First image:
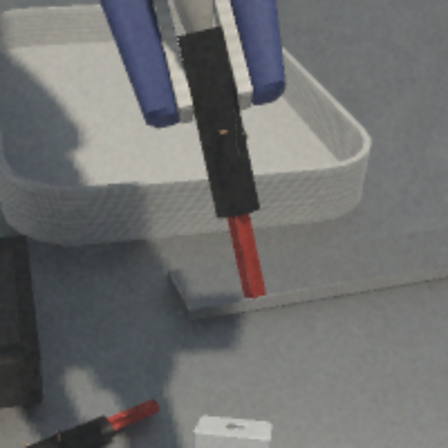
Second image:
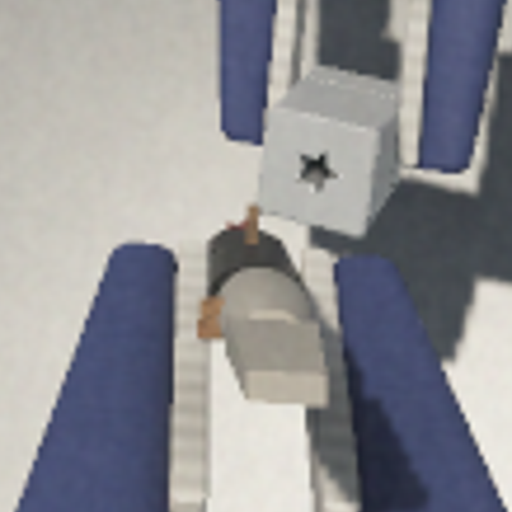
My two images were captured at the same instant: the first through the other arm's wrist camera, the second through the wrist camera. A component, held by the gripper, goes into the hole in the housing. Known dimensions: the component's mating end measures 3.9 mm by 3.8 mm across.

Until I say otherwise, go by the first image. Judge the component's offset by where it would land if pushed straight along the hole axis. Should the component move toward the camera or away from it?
toward
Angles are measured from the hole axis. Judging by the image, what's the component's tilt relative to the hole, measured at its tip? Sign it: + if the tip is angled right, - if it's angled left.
14.4°
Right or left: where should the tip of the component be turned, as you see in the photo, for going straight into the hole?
left
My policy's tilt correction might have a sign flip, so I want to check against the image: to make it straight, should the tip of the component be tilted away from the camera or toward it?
The tip should be tilted toward the camera.
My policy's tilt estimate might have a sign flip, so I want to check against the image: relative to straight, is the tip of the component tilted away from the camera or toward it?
The tip is tilted away from the camera.
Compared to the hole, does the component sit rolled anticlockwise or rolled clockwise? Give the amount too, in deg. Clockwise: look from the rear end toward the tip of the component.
Can't tell exactly from this view: somewhere between 15.0° clockwise and 17.0° anticlockwise. A closer look or another angle would help.
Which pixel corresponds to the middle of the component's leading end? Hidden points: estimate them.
(256, 295)
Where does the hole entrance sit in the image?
(234, 425)
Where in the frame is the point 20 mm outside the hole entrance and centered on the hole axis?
(240, 308)
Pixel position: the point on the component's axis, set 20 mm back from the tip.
(232, 183)
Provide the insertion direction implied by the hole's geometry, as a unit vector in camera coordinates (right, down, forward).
[-0.06, 1.00, -0.01]
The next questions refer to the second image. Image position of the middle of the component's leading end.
(241, 235)
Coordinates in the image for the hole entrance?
(315, 172)
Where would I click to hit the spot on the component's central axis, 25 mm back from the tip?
(250, 263)
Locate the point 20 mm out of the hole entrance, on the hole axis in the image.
(273, 223)
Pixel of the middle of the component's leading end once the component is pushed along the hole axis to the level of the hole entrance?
(292, 177)
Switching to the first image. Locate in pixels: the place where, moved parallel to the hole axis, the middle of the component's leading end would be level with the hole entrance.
(249, 425)
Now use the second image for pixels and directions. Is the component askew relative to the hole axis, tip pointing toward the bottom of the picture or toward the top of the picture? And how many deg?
12.0° down
